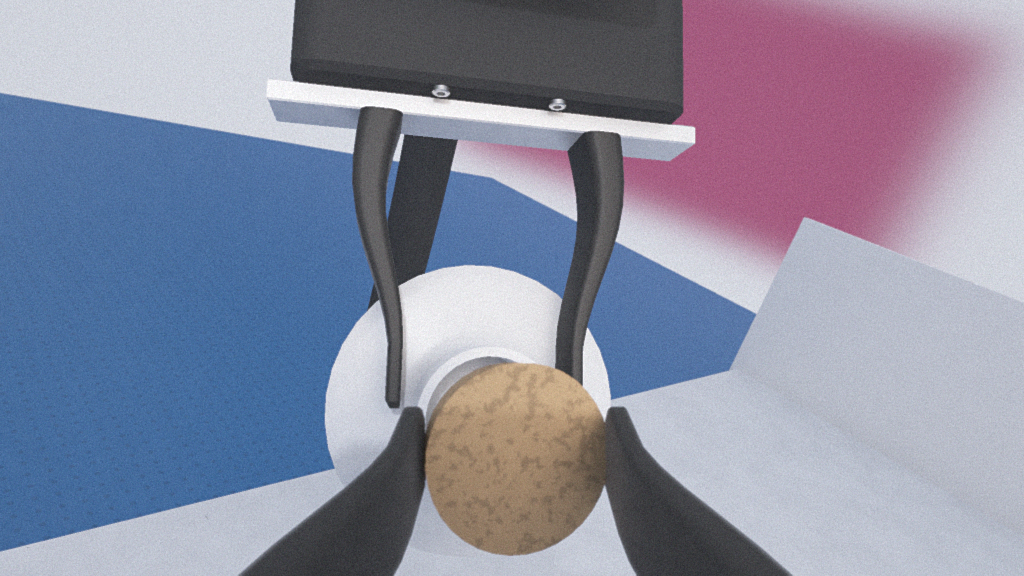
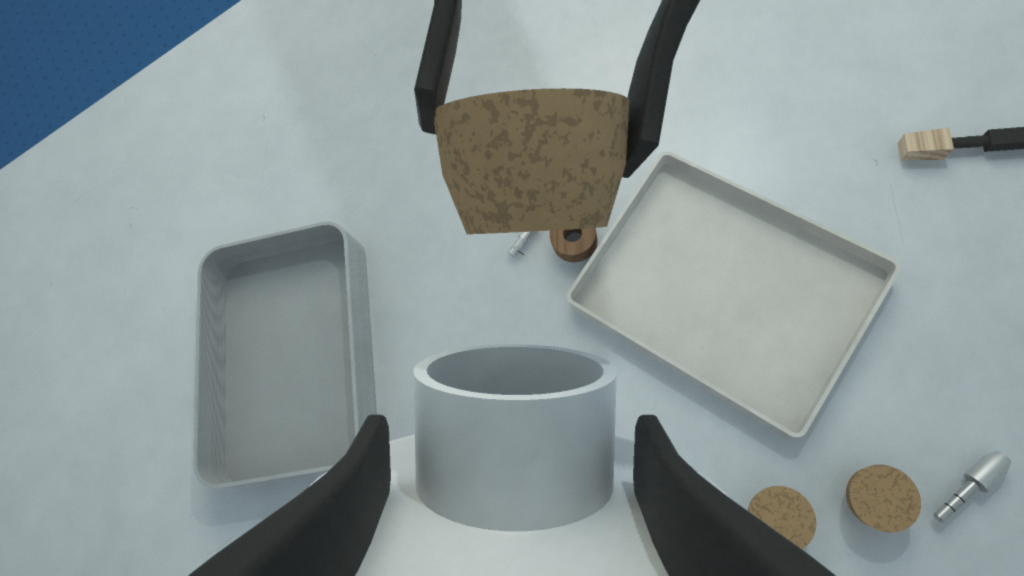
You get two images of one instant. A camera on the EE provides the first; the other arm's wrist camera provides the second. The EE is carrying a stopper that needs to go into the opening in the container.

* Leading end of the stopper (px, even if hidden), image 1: (493, 434)
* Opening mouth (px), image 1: (490, 421)
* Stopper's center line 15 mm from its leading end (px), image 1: (511, 449)
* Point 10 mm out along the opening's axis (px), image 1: (497, 426)
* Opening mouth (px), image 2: (515, 367)
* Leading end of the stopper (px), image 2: (536, 230)
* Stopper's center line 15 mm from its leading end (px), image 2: (532, 149)
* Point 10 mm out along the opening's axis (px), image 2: (515, 317)
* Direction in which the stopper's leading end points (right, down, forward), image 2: [0.05, 0.99, 0.10]
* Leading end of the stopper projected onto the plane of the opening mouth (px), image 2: (535, 368)
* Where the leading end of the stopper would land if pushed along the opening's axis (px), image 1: (475, 418)

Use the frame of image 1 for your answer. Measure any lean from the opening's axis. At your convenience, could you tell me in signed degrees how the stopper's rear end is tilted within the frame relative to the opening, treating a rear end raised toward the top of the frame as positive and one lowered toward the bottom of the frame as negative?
-3°

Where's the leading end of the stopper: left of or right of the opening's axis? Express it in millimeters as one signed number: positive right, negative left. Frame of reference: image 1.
-4

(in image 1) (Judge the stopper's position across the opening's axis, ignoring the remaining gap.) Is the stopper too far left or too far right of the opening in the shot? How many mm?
Left, 4 mm

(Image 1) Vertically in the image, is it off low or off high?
High

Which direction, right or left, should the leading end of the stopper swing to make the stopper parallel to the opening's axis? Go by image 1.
Right

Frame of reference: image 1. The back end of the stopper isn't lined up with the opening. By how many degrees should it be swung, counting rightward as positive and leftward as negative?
-3°
